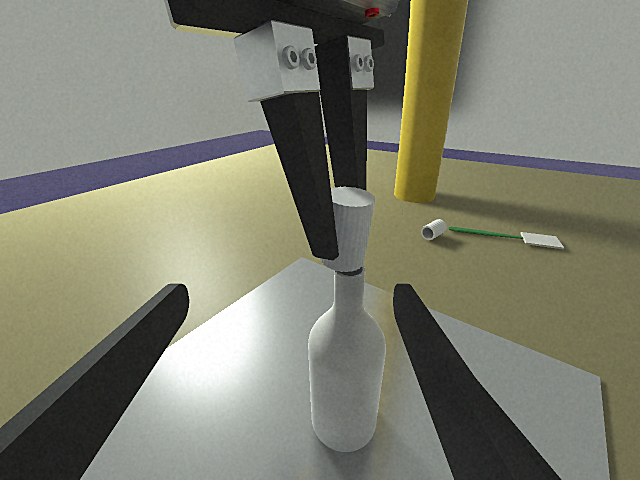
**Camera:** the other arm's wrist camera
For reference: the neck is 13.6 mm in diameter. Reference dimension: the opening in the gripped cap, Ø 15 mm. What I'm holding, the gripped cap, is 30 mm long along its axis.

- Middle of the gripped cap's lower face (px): [341, 258]
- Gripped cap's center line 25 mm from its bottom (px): [348, 206]
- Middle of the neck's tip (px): [349, 268]
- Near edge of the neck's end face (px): [349, 277]
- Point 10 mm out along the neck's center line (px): [350, 248]
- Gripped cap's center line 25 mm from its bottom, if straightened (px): [343, 205]
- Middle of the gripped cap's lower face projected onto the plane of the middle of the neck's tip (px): [341, 265]
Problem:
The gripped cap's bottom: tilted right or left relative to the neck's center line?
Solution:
Left
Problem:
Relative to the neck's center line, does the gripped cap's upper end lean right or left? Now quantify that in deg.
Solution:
Right, 5 degrees
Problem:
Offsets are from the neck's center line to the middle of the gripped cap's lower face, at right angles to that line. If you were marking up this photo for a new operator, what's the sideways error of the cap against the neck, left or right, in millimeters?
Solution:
Left, 3.6 mm
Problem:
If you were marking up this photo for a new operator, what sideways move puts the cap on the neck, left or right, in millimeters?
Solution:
Right, 3.6 mm
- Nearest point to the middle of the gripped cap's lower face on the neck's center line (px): [350, 261]
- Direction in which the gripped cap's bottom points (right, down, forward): [-0.07, 0.85, 0.52]
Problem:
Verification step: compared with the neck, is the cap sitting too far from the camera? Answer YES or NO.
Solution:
YES
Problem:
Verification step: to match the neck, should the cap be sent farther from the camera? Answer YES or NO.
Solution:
NO
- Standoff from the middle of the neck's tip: 3.7 mm
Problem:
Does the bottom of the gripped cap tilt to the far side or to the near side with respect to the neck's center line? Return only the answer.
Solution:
Far side
